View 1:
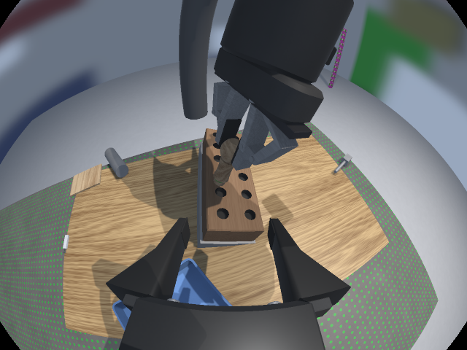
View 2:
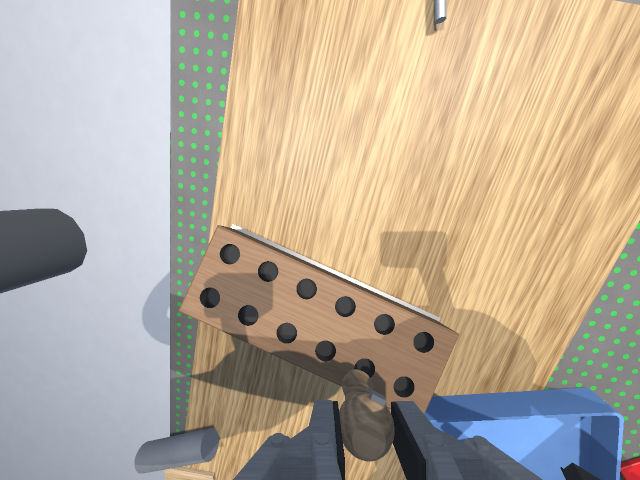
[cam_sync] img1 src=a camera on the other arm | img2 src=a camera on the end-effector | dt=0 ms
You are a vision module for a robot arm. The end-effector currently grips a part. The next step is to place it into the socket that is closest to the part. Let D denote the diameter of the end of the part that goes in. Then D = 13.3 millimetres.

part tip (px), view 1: [219, 181]

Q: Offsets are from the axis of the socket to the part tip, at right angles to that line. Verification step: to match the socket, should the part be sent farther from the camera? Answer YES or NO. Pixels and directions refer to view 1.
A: NO

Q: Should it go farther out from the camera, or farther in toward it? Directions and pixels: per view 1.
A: Farther in toward the camera, 4.1 mm.
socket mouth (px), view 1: [220, 192]
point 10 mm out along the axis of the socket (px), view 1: [223, 187]
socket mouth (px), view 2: [364, 368]
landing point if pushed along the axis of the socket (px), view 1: [216, 187]
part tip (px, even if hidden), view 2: [355, 380]
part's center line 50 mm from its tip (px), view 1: [234, 146]
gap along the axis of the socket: 10.8 mm
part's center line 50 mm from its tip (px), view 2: [367, 432]

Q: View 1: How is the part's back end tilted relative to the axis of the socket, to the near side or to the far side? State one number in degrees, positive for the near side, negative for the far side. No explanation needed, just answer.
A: -6
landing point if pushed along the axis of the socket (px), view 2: [353, 371]
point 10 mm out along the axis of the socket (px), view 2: [367, 376]

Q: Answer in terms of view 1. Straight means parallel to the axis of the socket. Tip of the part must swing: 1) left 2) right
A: 2

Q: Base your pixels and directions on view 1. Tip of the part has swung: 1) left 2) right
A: 1

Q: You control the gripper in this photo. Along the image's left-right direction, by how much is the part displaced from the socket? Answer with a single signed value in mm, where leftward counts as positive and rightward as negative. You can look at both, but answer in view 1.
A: +6.3 mm

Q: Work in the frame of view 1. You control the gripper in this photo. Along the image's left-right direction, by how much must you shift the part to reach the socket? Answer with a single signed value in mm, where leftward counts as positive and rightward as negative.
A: -6.3 mm
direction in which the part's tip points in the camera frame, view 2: [0.07, 0.12, 0.99]

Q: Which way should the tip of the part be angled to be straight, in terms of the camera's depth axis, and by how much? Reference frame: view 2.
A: Toward the camera, 7°

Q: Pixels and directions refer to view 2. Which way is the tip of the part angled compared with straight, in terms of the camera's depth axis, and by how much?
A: Away from the camera, 7°
